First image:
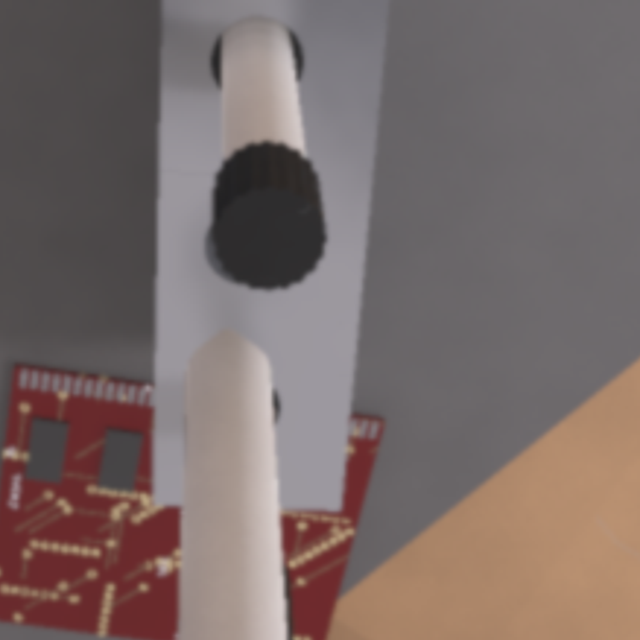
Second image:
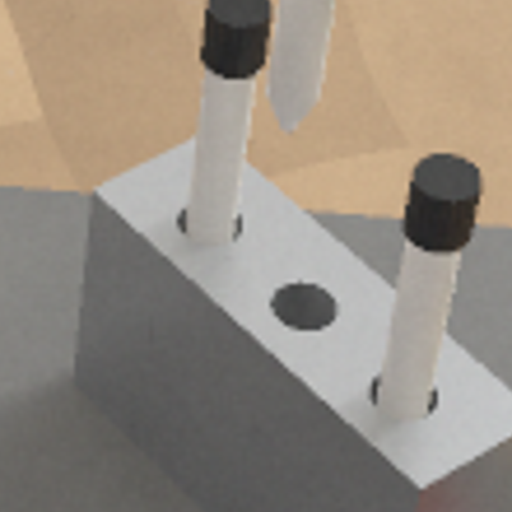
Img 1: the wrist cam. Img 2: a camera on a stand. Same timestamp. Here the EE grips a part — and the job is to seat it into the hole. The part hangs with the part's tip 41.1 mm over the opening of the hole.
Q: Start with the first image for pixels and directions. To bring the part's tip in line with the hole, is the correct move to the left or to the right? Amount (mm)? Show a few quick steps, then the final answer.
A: Tip at (227, 337), hole at (247, 246)
Gap along the axis ≈ 41.1 mm
Pushed straight in, it lands at (225, 194)
Its miss has a component of 20.8 px to the left
Scale that way ≈ 7.25 px/mm
Offset = 20.8 / 7.25 = 2.9 mm
Answer: 2.9 mm right
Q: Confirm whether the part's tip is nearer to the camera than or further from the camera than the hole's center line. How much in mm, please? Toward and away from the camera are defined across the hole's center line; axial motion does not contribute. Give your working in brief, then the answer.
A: The first image: tip at (227, 337), hole at (247, 246)
The second image: tip at (287, 127), hole at (304, 306)
Let g be the gap along the axis, d the offset away from the first image's camera, and s the offset to the right in the first image
s ≈ -2.9 mm
In the first image it looks 10.3 mm out along the axis: 0.43 g + 0.9 d + 0.01 s = 10.3
In the second image it looks 30.5 mm out along the axis: 0.7 g - 0.44 d + 0.57 s = 30.5
Solving: g = 40.9 mm, d = -8.1 mm
Answer: 8.1 mm nearer
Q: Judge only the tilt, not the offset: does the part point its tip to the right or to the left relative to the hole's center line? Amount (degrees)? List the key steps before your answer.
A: Tip at (227, 337)
50 mm back along its center line: (232, 608)
If it were straight, that would be at (232, 608)
The difference has a component of 0.0 px to the left
At about 11.32 px/mm, that's 0.0 / 11.32 = 0.0 mm
Its rear end leans asin(0.0 / 50) = 0° that way
Answer: 0 deg
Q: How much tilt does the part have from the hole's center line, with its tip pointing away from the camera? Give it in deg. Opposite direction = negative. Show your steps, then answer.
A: If it were straight, the part would be seen about 28° from end-on
It's seen about 28° from end-on
Its rear end leans 28 - 28 = 0°
Answer: 0
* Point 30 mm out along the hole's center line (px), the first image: (252, 350)
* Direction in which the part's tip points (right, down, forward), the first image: [0.00, -0.53, 0.85]
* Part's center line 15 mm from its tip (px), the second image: (297, 64)
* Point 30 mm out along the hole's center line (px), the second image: (324, 190)
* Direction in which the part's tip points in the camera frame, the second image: [0.02, 0.72, 0.69]
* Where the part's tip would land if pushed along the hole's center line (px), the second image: (262, 289)
